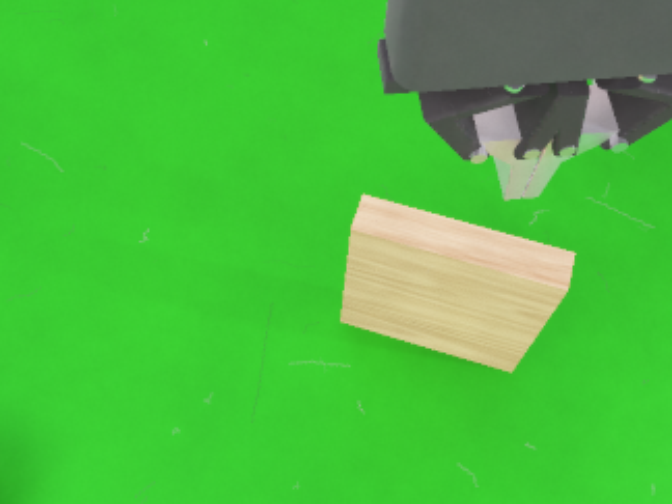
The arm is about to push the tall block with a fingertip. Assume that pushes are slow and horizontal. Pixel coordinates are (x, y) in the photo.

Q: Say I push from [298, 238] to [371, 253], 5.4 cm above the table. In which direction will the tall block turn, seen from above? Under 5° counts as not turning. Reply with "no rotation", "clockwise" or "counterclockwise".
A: no rotation

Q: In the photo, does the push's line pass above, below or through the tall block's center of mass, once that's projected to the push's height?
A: Through it

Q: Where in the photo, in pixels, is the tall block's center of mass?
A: [443, 291]

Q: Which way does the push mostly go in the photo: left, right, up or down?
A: right
